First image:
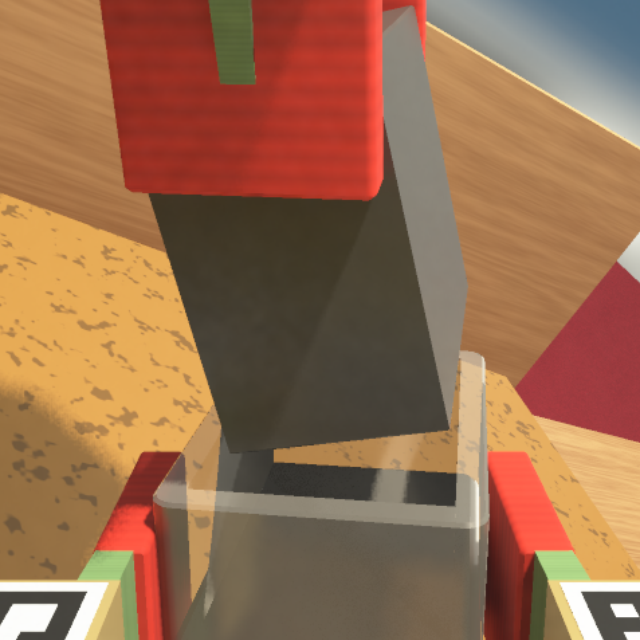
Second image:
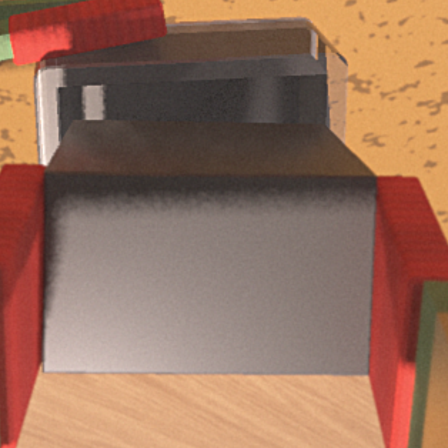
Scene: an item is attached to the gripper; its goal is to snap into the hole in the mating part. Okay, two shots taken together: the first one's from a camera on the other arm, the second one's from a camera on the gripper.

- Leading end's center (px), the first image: [364, 361]
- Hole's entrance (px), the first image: [345, 413]
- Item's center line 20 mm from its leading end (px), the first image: [327, 208]
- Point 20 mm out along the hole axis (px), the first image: [345, 260]
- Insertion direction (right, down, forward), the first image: [0.01, 0.95, 0.31]
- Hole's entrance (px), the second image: [195, 164]
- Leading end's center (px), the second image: [197, 197]
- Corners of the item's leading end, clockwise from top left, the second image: [73, 119], [323, 123], [318, 274], [72, 271]
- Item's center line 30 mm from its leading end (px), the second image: [206, 254]
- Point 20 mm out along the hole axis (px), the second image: [212, 220]
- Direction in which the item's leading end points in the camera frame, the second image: [-0.03, -0.09, 1.00]
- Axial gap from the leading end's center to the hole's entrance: 7.4 mm
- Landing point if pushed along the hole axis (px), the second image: [191, 178]
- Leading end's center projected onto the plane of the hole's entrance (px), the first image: [364, 416]

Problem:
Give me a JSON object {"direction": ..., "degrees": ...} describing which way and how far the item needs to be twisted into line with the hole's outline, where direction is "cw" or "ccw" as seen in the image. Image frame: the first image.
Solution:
{"direction": "ccw", "degrees": 3}

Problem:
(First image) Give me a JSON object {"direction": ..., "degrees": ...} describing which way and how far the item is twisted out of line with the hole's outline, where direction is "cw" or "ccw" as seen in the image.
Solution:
{"direction": "cw", "degrees": 3}

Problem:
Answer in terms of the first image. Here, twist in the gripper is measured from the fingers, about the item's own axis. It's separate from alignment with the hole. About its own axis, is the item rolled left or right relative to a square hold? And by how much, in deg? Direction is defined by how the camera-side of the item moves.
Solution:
0°

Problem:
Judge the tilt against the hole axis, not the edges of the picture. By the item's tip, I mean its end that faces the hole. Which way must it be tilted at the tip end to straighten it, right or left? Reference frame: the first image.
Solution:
left

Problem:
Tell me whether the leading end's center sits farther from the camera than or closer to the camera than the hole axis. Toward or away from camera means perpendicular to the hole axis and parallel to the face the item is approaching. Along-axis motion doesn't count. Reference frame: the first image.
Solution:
Closer

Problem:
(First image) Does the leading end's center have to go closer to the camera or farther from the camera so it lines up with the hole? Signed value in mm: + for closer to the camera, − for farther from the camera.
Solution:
-0.8

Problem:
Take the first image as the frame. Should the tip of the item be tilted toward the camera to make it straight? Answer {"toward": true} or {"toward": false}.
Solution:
{"toward": true}

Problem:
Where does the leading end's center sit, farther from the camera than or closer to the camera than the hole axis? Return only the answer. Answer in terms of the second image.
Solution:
Farther

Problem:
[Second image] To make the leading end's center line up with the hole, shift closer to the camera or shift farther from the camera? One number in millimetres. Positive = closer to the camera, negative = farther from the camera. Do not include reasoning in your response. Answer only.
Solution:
2.2

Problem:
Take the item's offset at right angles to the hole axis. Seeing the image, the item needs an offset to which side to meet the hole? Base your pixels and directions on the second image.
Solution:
The right

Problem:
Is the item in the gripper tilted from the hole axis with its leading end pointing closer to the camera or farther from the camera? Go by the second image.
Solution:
Farther

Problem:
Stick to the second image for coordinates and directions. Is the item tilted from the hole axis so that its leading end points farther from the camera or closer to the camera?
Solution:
Farther
